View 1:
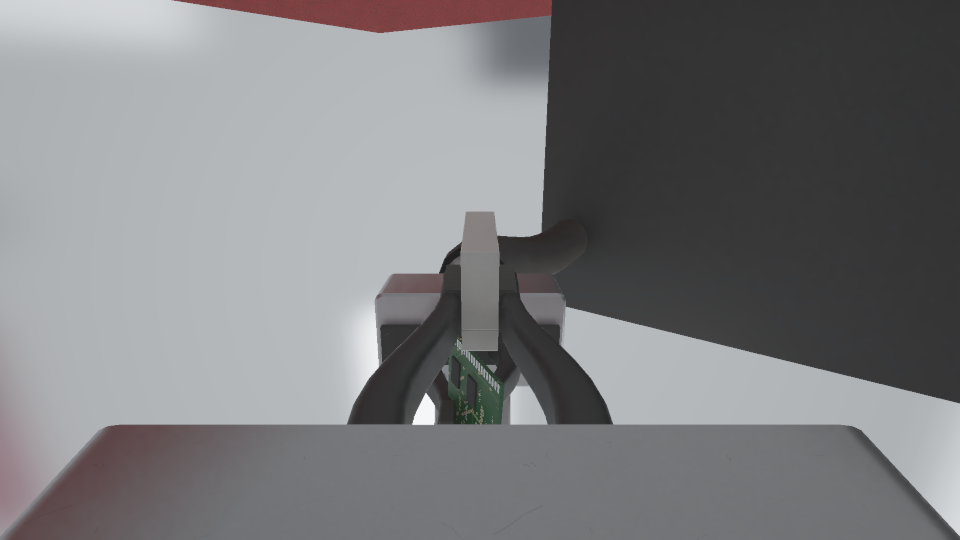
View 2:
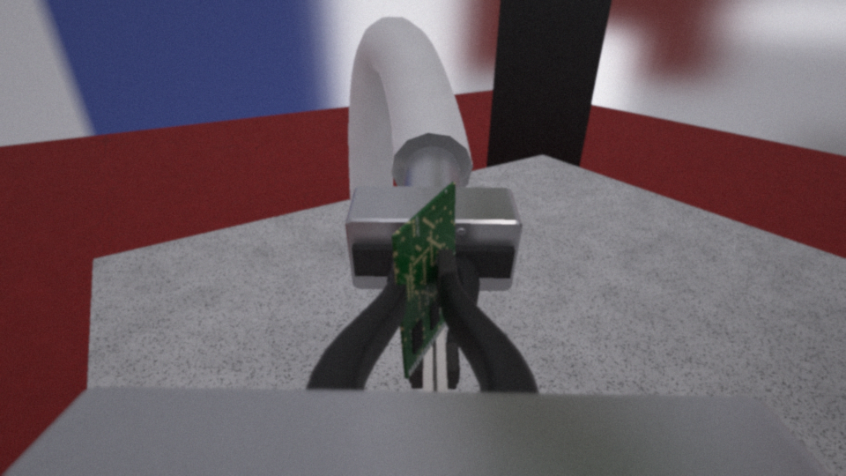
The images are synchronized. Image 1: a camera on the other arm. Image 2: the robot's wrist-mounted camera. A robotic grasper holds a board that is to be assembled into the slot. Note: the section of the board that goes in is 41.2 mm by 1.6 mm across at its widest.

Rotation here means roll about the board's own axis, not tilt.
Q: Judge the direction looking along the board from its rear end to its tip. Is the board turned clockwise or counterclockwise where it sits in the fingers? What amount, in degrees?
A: 29° clockwise
